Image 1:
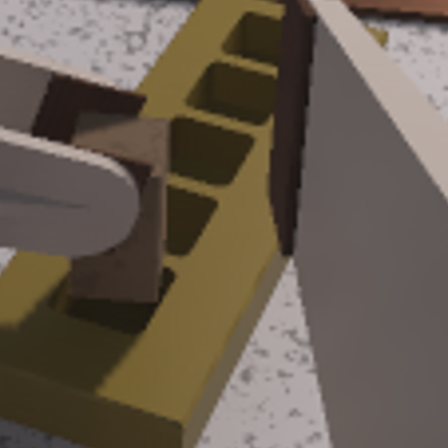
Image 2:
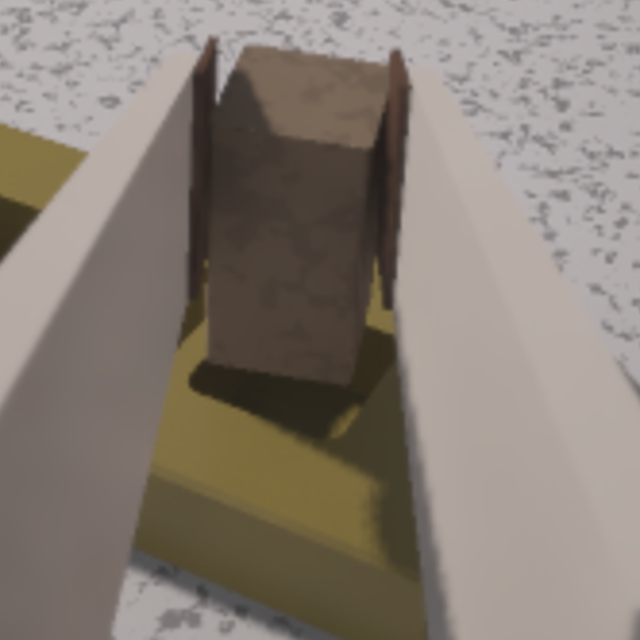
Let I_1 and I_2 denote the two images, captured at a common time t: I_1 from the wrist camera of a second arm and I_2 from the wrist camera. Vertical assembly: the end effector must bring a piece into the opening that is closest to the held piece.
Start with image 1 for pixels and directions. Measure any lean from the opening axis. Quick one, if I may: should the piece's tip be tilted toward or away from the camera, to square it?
Toward
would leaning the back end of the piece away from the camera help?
yes
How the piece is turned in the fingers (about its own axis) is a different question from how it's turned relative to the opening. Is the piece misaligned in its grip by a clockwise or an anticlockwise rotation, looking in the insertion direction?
Clockwise
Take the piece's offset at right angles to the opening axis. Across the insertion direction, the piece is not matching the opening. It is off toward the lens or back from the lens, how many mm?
Back from the lens, 1 mm.
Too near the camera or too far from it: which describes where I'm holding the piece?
Too far from it.
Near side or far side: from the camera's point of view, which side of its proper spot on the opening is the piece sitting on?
Far side
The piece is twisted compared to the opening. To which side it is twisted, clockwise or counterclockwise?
Counterclockwise
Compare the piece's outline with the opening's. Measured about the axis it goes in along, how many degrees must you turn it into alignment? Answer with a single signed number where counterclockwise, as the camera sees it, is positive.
-16.8 degrees
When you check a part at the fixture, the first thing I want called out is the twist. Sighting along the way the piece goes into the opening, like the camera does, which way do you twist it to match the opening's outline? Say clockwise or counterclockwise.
clockwise
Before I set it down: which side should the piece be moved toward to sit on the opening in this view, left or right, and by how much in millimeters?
Left, 1 millimeter
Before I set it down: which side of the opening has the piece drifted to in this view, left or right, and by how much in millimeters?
Right, 1 millimeter
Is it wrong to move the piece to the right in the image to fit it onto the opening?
Yes
